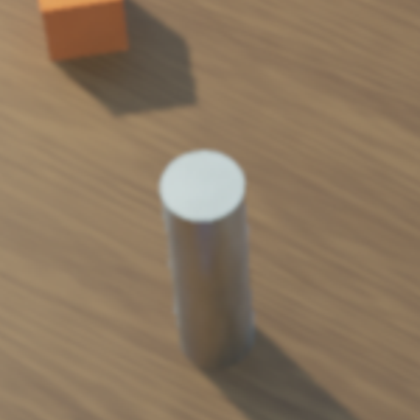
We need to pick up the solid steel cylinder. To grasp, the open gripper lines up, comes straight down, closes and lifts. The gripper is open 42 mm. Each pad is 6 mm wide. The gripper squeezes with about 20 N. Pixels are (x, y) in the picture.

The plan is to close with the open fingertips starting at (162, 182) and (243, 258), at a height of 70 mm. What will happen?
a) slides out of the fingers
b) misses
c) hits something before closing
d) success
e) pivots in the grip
d
